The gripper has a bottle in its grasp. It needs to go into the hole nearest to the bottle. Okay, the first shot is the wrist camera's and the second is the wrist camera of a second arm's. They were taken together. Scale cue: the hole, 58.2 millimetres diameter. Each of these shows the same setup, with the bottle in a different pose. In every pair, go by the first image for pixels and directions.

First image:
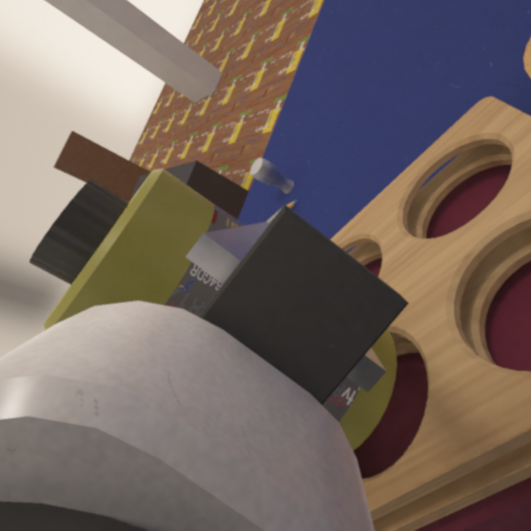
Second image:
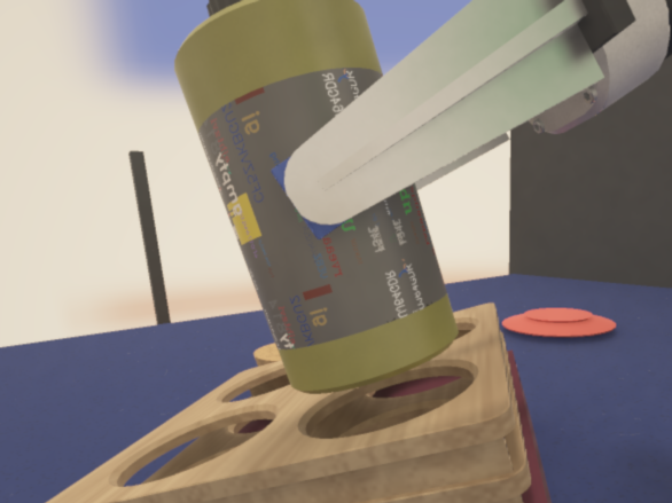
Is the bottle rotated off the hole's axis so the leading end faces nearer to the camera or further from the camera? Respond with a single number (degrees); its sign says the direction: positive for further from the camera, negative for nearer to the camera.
0

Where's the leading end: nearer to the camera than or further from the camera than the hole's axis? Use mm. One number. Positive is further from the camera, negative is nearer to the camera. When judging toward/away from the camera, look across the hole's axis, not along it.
0.0
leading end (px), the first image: (340, 383)
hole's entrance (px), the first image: (362, 396)
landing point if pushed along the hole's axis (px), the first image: (362, 396)

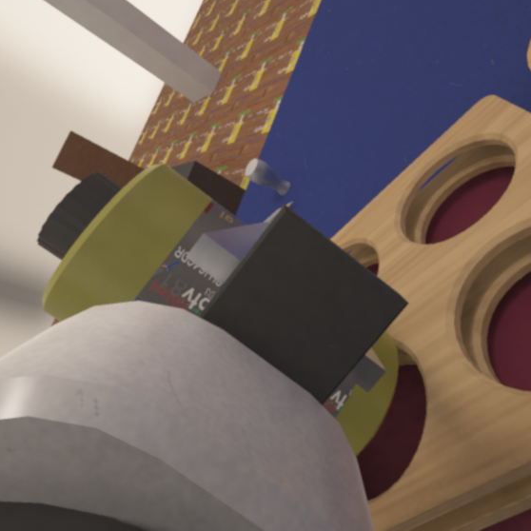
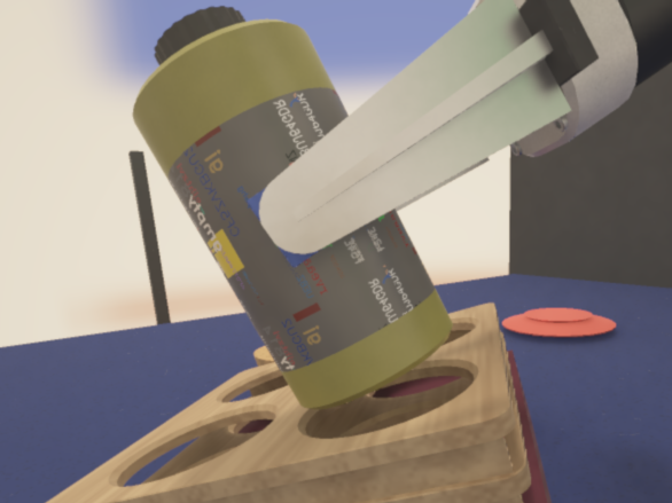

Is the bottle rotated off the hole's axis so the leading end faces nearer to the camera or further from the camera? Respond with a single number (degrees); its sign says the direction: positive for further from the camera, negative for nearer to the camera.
-9

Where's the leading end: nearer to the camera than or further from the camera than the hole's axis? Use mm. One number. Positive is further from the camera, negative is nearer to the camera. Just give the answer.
-1.2
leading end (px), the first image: (343, 397)
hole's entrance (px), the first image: (357, 412)
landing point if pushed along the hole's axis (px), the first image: (361, 407)

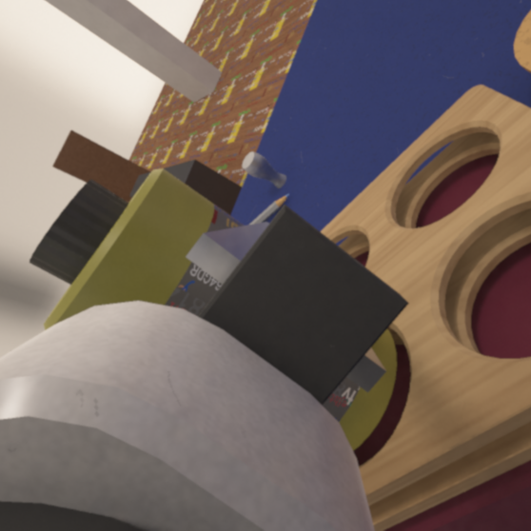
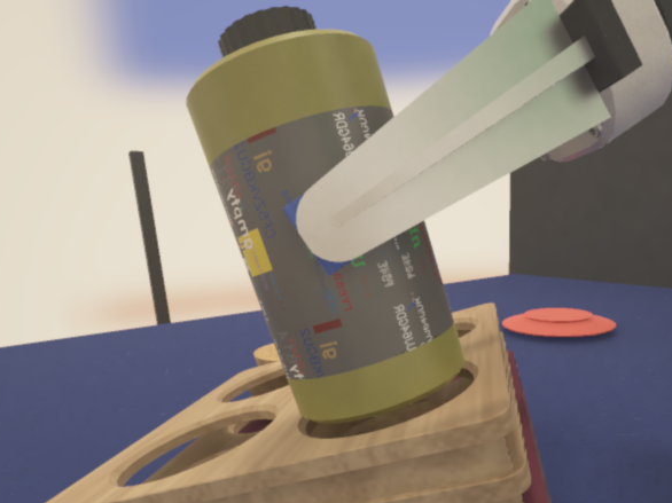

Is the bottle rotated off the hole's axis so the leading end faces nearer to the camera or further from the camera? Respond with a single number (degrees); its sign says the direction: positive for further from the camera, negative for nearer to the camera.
0

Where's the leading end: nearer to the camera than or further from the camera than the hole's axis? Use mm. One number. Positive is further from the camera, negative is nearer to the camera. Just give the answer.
0.3
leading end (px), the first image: (340, 383)
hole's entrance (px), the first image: (345, 387)
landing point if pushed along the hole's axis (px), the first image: (345, 386)

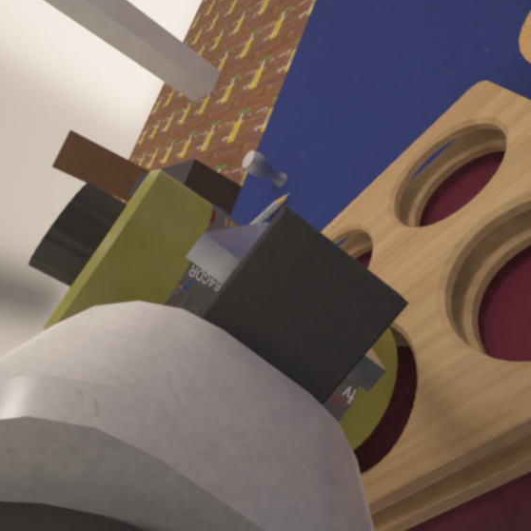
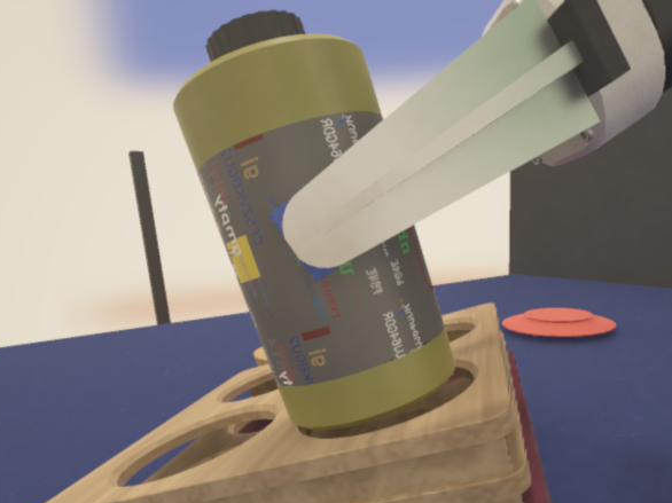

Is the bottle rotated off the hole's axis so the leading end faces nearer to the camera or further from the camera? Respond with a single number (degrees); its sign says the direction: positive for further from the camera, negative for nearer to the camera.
0

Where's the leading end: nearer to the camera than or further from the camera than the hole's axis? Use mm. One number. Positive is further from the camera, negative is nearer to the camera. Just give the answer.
3.7
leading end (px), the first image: (342, 382)
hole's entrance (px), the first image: (349, 390)
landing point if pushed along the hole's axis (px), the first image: (345, 384)
